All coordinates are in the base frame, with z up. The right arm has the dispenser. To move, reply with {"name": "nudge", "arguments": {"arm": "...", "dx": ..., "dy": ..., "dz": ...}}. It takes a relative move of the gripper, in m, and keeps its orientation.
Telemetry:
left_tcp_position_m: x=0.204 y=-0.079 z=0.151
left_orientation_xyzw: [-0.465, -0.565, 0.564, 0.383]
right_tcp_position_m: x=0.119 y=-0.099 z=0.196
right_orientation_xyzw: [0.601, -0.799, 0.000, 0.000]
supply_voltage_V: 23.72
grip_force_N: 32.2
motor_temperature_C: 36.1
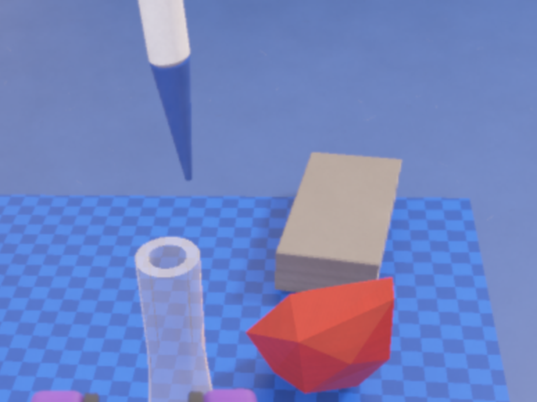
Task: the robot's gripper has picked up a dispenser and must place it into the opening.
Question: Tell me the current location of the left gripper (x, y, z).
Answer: x=0.204 y=-0.079 z=0.151

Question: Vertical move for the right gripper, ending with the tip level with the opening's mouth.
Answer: {"name": "nudge", "arguments": {"arm": "right", "dx": 0.000, "dy": 0.000, "dz": -0.012}}
